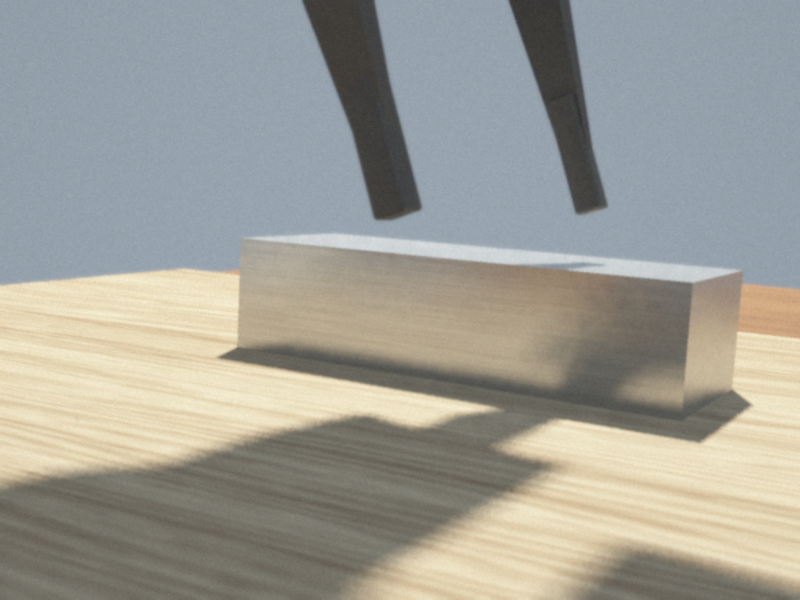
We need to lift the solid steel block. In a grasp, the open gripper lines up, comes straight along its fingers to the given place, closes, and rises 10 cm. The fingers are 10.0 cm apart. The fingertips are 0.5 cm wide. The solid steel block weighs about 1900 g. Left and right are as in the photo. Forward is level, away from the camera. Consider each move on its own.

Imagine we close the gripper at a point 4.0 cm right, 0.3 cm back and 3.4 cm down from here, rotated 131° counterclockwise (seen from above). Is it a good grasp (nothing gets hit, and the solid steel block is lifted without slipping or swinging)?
No

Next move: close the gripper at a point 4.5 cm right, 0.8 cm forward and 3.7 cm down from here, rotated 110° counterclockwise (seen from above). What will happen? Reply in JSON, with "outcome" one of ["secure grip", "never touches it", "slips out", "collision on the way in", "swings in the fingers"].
{"outcome": "slips out"}

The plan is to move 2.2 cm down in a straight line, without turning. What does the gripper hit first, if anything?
The solid steel block
